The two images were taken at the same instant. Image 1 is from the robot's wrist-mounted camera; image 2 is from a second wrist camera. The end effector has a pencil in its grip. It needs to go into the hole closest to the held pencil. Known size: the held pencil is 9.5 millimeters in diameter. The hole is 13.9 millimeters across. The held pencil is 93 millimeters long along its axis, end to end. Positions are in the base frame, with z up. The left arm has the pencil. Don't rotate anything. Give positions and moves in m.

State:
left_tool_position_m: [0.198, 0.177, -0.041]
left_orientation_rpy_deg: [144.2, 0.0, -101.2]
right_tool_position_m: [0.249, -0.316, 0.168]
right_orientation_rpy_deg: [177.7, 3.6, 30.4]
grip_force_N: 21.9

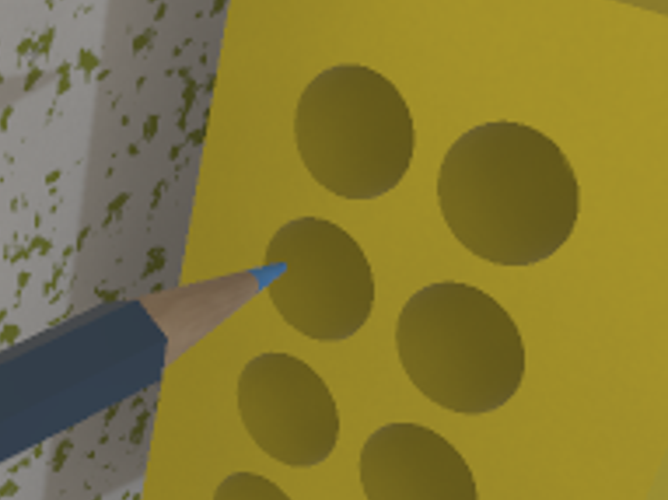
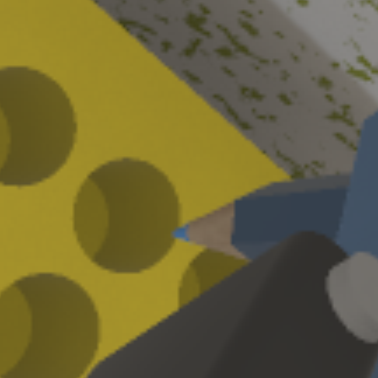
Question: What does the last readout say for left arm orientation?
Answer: [144.2, 0.0, -101.2]
